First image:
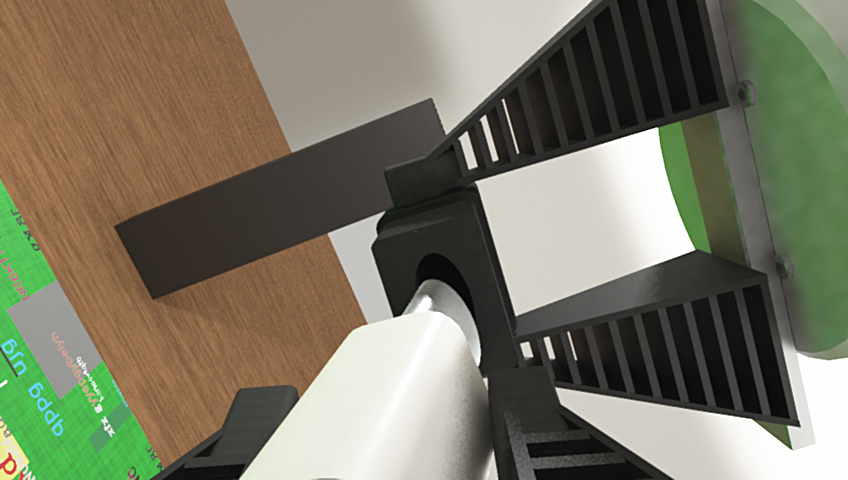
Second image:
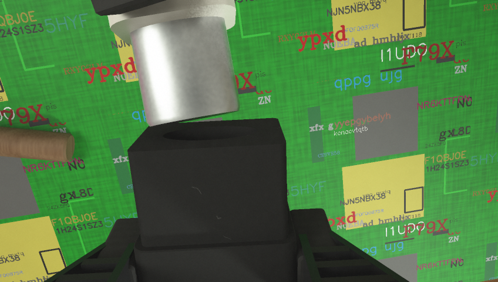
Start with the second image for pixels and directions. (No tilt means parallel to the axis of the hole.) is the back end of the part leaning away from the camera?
yes
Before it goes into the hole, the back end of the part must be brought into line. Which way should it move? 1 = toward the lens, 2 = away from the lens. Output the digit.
1
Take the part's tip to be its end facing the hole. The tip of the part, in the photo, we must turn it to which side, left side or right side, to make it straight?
left
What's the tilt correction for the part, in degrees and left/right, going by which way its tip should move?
5° left
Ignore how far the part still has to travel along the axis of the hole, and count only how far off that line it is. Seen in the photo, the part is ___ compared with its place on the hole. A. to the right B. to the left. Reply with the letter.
B
